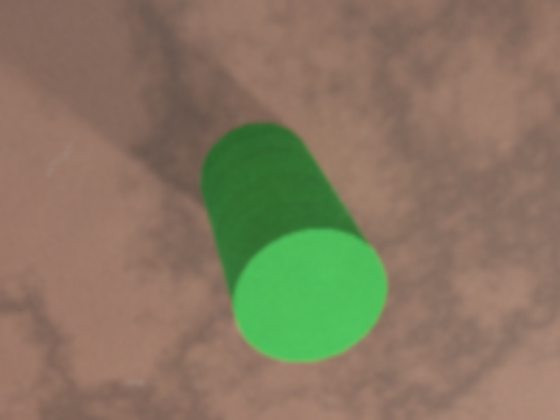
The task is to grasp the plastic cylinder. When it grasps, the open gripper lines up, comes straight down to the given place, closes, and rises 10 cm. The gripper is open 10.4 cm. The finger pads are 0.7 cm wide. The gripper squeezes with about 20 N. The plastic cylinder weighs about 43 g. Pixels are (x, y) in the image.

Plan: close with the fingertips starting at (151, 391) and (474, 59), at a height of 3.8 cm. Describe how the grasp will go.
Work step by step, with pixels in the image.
Way in: clear.
The fingers overlap it by 2.6 cm from their tips.
Width at the pads: 3.0 cm
Once gripped, the pads press on it head-on.
Weight: about 43 g
Center of mass: (279, 229), 0.3 cm horizontally from the middle of where it's gripped
The pads can hold that.
Answer: It's held firmly, and lifts cleanly.
